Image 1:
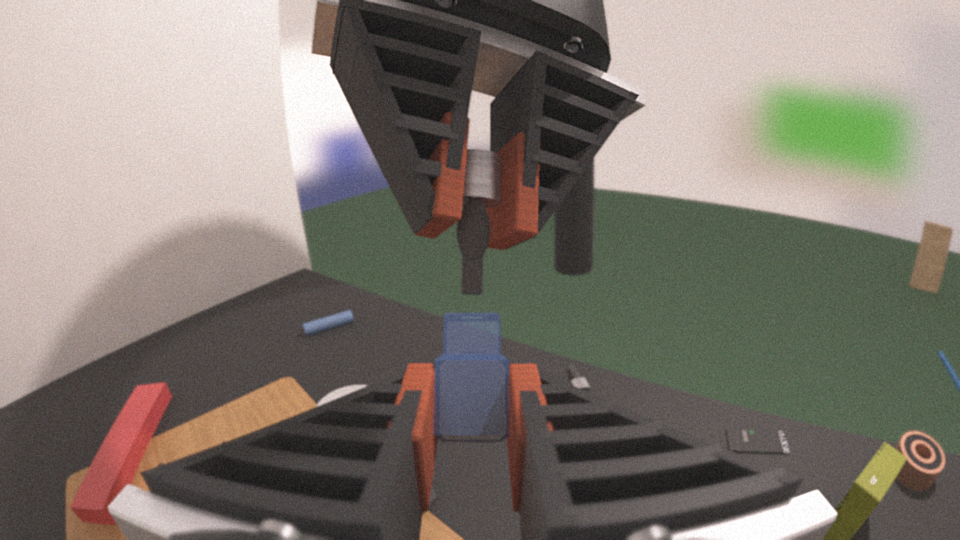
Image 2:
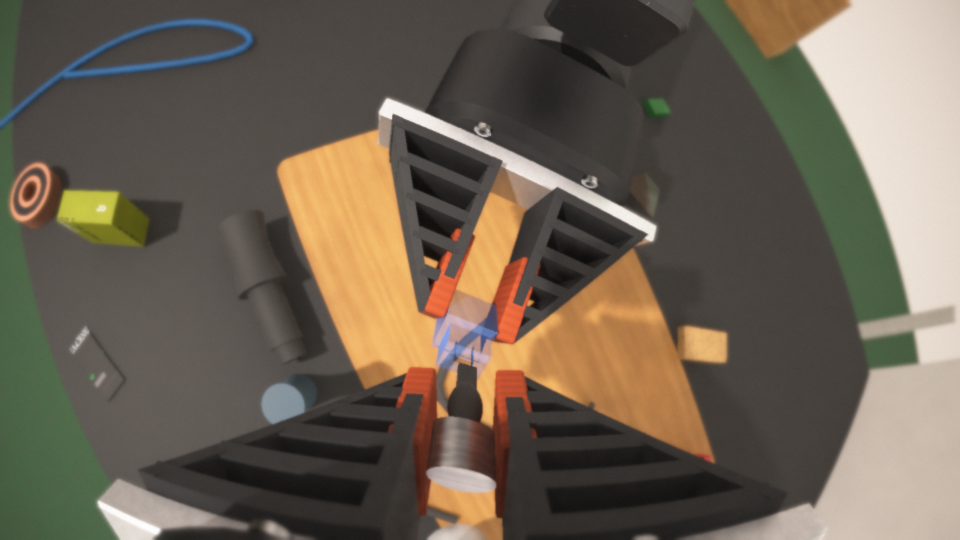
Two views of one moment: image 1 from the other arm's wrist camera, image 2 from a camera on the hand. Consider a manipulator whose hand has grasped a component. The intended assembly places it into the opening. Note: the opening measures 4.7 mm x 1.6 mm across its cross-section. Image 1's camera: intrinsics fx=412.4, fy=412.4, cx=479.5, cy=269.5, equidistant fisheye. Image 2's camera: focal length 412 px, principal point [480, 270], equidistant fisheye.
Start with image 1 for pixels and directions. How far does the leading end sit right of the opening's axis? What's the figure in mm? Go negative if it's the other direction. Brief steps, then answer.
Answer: Leading end at [471, 293], opening at [472, 317]
Gap along the axis ≈ 4.5 mm
Pushed straight in, it lands at [471, 314]
Its miss has a component of 1.0 px left
Scale that way ≈ 4.76 px/mm
Offset = 1.0 / 4.76 = 0.2 mm
So: -0.2

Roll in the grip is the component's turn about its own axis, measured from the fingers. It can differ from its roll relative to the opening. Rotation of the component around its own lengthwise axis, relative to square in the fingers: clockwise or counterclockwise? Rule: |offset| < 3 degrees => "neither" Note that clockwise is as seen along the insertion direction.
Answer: Clockwise

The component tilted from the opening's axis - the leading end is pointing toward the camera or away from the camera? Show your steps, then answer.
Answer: Leading end at [471, 293]
30 mm back along its center line: [475, 169]
If it were straight, that would be at [472, 173]
The difference has a component of 3.5 px toward the camera
At about 2.31 px/mm, that's 3.5 / 2.31 = 1.5 mm
Its back end leans asin(1.5 / 30) = 3° that way, so its leading end points away from the camera
So: Away

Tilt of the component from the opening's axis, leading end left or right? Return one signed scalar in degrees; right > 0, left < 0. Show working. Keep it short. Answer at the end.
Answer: Leading end at [471, 293]
30 mm back along its center line: [475, 169]
If it were straight, that would be at [472, 173]
The difference has a component of 3.0 px right
At about 4.21 px/mm, that's 3.0 / 4.21 = 0.7 mm
Its back end leans asin(0.7 / 30) = 1° that way, so its leading end points left
So: -1

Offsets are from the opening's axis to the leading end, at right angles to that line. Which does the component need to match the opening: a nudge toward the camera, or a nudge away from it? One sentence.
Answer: It needs a nudge away from the camera.
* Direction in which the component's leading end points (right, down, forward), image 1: [-0.02, 0.96, -0.29]
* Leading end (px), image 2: [467, 366]
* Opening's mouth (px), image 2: [463, 362]
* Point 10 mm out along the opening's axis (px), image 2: [461, 389]
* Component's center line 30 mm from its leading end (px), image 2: [462, 463]
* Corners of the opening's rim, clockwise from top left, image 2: [455, 356], [473, 363], [470, 367], [453, 361]
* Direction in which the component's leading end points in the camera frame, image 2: [0.00, -0.37, 0.93]
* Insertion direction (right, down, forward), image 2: [0.00, -0.42, 0.91]
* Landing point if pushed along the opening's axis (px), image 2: [467, 355]
